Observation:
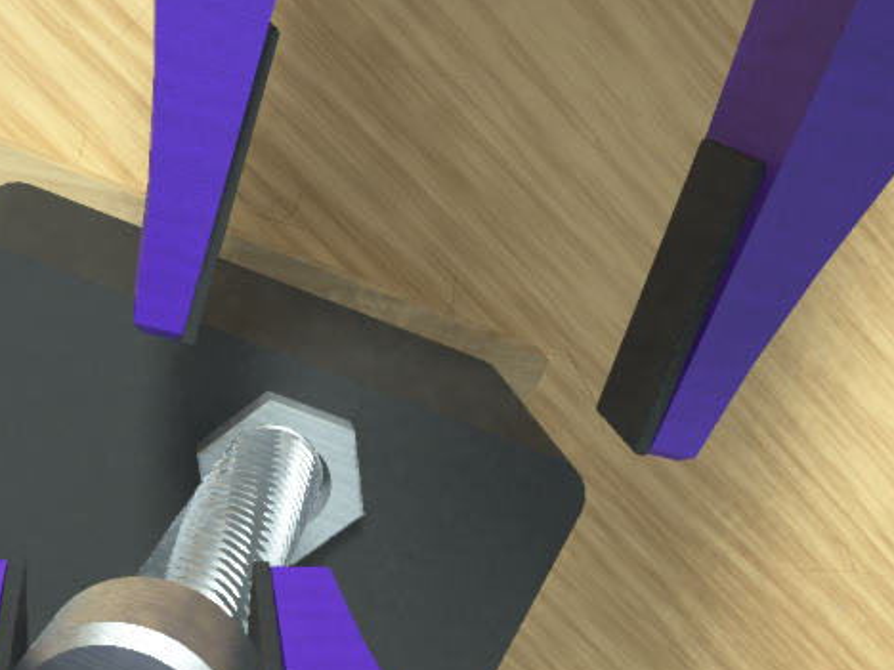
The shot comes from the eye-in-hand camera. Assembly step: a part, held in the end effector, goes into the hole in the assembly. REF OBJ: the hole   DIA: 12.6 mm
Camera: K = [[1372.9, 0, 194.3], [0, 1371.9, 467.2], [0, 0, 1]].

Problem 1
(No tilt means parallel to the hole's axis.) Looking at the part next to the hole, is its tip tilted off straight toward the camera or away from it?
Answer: Its tip is tilted off away from the camera.
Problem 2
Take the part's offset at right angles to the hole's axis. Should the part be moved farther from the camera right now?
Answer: Yes
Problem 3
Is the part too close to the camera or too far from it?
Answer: Too close
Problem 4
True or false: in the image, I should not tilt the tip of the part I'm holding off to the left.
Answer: False
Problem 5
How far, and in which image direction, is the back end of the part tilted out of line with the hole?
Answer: 14° to the left
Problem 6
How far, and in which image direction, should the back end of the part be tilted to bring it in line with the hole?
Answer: 14° to the right
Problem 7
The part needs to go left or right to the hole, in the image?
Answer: Right
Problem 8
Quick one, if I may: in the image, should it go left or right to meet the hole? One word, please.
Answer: right
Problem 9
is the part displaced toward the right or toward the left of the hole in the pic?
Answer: toward the left
